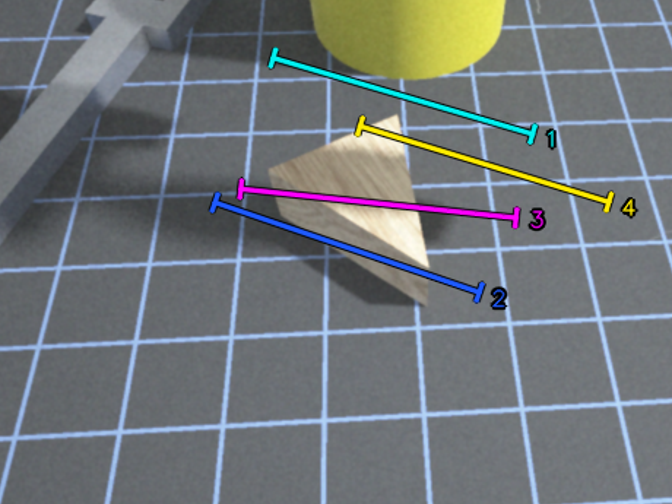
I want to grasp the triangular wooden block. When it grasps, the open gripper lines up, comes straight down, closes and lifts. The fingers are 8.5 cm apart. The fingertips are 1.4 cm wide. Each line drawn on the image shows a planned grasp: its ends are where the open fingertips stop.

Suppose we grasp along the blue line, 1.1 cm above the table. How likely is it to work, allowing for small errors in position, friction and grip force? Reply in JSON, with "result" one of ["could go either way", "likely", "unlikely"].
{"result": "likely"}
